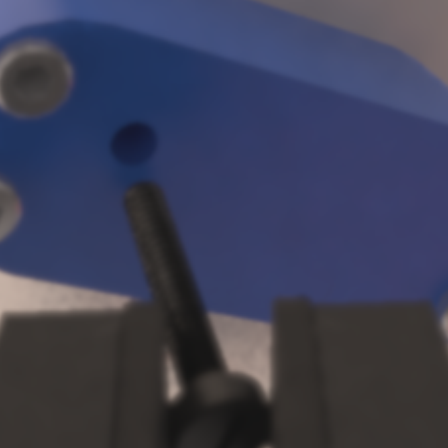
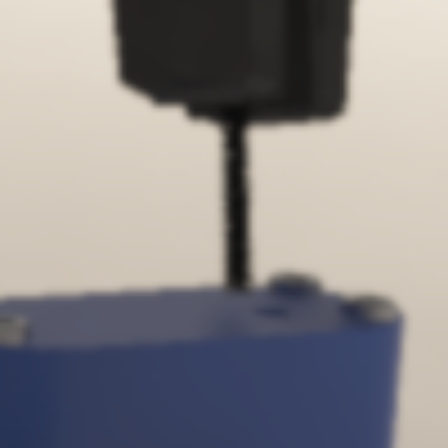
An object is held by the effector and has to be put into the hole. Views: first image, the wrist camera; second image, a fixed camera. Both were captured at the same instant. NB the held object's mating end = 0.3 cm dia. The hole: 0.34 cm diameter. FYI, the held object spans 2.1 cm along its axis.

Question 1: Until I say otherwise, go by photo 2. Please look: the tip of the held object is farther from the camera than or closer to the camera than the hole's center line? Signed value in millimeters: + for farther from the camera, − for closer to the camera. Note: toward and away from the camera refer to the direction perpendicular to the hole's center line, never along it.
1.3
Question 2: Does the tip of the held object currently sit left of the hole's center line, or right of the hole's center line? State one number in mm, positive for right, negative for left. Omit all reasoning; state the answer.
-3.2
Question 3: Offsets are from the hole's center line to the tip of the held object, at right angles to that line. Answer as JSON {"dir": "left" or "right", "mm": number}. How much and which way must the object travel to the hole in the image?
{"dir": "right", "mm": 3.2}
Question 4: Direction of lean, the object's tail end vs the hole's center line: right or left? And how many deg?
left, 5 degrees
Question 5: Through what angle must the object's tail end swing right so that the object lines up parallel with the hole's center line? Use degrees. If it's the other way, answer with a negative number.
5
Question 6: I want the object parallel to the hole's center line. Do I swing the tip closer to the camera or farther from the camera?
farther
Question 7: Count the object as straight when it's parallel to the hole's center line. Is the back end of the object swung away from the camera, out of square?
Yes
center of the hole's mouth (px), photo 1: [134, 144]
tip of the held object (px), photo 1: [142, 196]
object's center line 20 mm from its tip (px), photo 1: [219, 425]
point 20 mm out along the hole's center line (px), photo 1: [210, 322]
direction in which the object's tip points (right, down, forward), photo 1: [-0.28, -0.42, 0.86]
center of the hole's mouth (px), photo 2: [272, 312]
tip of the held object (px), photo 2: [238, 291]
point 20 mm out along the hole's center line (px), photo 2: [289, 95]
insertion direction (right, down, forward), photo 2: [-0.05, 0.99, 0.10]
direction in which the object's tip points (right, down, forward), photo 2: [0.03, 1.00, 0.03]
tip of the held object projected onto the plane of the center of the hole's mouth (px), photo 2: [237, 306]
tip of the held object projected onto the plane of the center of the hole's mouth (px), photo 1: [139, 187]
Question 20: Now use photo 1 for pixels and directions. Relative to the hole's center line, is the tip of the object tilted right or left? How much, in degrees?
right, 2 degrees
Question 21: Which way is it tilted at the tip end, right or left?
right
